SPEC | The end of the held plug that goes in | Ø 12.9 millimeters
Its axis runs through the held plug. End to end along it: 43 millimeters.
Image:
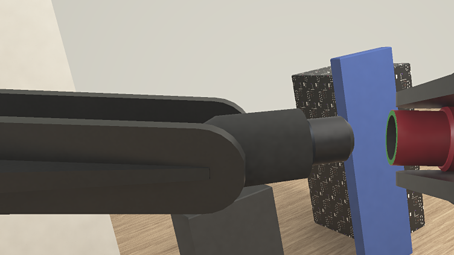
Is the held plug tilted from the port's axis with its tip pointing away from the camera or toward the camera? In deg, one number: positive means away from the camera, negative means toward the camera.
16

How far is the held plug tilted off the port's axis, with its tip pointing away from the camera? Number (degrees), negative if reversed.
16

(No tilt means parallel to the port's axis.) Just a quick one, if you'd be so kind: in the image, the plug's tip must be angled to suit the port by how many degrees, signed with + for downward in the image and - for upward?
+7°

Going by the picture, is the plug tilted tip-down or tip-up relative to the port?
tip-up

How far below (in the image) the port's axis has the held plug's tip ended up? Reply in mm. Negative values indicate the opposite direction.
0.4

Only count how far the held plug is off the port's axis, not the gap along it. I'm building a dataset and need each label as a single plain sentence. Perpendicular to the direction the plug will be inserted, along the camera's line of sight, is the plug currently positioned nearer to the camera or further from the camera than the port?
It is positioned nearer to the camera.

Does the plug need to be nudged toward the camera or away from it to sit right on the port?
Away from it
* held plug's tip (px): [347, 138]
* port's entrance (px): [391, 137]
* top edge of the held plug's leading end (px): [346, 122]
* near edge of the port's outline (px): [396, 137]
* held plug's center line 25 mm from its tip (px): [261, 148]
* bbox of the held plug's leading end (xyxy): [341, 122, 354, 153]
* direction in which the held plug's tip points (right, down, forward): [0.95, -0.11, 0.31]
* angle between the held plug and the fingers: 17°
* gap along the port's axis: 13.9 mm
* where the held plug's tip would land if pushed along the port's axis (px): [396, 139]
